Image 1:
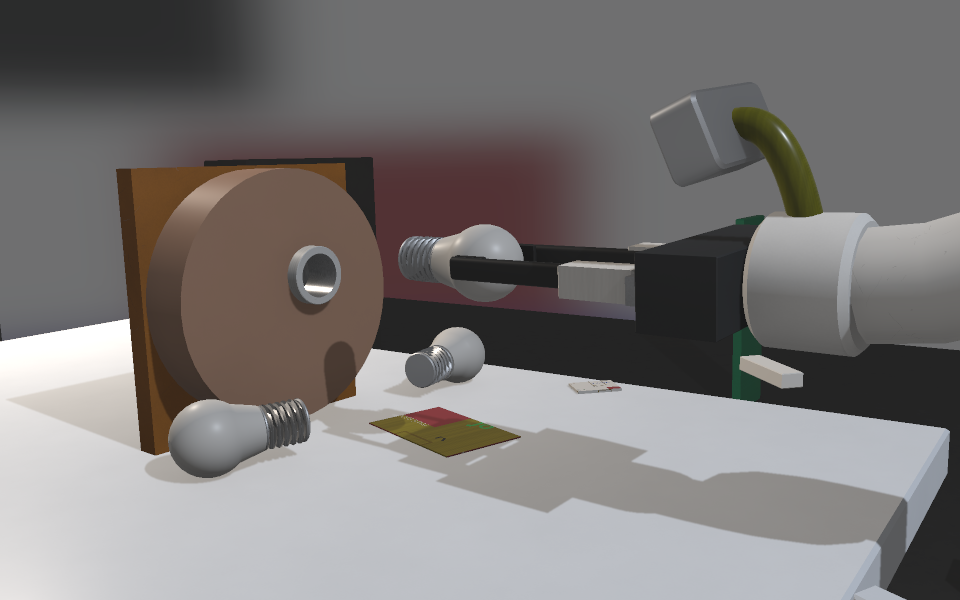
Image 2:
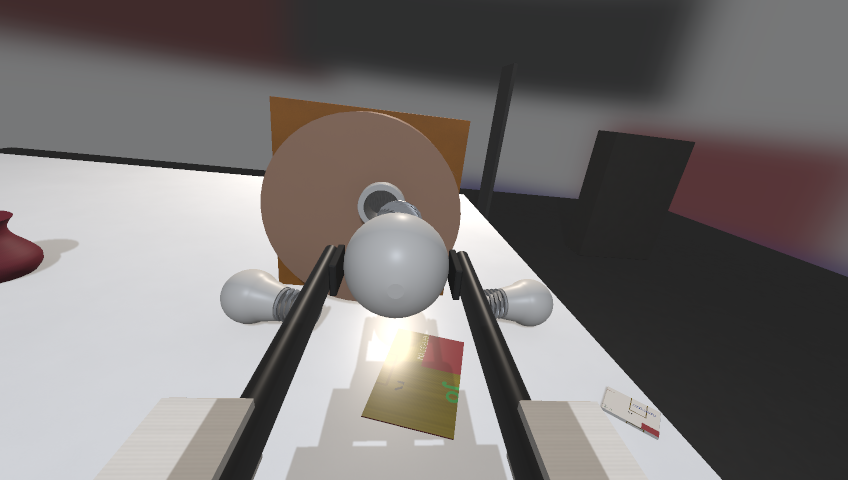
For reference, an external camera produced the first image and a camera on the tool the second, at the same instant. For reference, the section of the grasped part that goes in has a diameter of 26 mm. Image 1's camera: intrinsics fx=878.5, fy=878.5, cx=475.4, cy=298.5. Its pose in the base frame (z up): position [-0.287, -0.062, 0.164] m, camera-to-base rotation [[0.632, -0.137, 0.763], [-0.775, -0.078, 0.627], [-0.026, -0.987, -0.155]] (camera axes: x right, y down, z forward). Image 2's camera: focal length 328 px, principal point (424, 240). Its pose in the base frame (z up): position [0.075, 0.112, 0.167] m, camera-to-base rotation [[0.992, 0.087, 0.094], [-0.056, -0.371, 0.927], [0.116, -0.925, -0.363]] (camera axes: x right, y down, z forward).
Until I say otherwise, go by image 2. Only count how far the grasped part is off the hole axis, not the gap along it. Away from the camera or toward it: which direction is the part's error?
Toward the camera.
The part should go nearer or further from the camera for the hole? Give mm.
Further, 13.3 mm.
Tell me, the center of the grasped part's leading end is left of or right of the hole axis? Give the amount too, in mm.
12.0 mm right
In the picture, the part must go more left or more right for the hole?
More left
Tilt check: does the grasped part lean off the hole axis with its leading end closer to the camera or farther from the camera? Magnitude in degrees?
0°
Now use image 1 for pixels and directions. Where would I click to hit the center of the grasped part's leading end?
(412, 258)
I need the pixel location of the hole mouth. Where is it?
(319, 275)
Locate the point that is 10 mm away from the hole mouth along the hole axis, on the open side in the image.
(330, 276)
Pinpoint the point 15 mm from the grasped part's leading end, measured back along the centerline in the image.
(431, 259)
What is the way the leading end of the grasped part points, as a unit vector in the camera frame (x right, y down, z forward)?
[-0.77, -0.08, 0.63]
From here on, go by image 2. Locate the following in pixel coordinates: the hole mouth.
(381, 208)
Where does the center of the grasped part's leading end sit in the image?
(398, 222)
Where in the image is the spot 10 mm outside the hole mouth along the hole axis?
(380, 211)
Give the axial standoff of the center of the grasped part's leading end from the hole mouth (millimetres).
66.3
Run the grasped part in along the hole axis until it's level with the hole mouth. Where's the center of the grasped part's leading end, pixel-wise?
(400, 193)
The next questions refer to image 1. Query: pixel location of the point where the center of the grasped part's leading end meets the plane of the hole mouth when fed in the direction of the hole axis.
(334, 253)
